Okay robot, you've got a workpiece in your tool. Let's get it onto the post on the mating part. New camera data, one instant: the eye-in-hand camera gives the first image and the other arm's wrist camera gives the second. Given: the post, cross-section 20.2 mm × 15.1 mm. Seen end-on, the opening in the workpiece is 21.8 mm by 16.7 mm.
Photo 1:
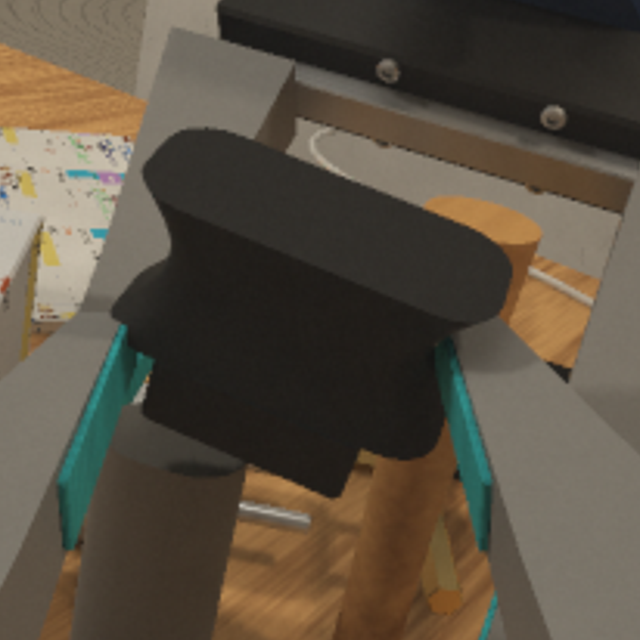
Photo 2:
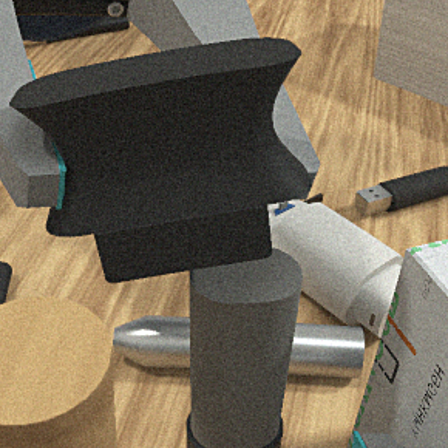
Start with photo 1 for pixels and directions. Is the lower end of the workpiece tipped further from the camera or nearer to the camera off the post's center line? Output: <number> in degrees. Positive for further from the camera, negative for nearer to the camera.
+12
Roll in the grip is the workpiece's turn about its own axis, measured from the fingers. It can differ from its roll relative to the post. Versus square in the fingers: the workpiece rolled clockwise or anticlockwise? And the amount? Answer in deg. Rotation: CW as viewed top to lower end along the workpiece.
Clockwise, 17 deg
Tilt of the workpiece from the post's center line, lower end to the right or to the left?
Left
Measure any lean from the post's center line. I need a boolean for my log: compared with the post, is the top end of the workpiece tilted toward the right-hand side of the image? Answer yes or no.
yes
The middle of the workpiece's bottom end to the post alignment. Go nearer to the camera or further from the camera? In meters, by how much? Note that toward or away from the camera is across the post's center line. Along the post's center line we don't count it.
Further, 0.002 m
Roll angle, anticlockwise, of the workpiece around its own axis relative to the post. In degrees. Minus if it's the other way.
-1
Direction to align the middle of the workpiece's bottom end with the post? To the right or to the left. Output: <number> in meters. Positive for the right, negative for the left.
-0.010
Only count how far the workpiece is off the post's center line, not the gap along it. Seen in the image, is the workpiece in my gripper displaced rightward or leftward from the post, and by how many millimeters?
Rightward, 10 mm
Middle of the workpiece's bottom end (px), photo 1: [264, 406]
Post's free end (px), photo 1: [176, 438]
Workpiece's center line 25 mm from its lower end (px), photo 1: [317, 252]
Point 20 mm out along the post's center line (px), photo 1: [199, 303]
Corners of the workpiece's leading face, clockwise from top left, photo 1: [200, 322], [379, 398], [337, 504], [136, 416]
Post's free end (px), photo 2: [246, 273]
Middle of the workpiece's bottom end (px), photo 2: [185, 239]
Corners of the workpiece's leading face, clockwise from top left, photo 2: [110, 224], [254, 200], [274, 258], [105, 286]
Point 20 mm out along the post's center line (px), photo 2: [252, 178]
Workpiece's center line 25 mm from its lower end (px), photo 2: [159, 96]
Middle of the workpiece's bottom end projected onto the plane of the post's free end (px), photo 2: [186, 276]
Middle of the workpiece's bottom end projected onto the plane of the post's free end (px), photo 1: [252, 462]
